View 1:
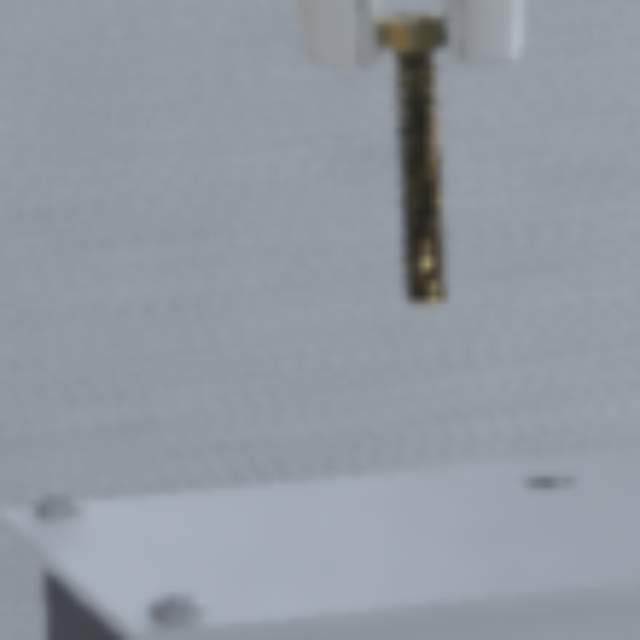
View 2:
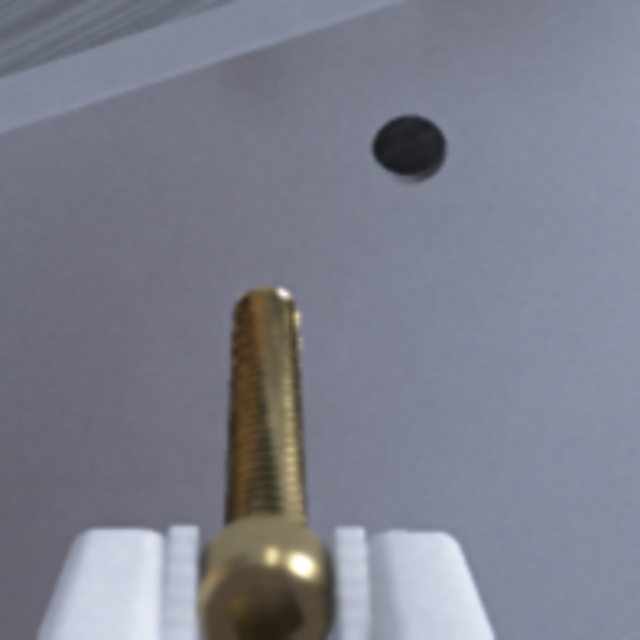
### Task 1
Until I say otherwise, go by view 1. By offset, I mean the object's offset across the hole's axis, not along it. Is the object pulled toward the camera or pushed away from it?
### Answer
pulled

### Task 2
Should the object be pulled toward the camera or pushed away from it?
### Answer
pushed

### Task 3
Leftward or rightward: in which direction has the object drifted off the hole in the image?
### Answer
Leftward

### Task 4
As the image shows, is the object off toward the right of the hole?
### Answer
No
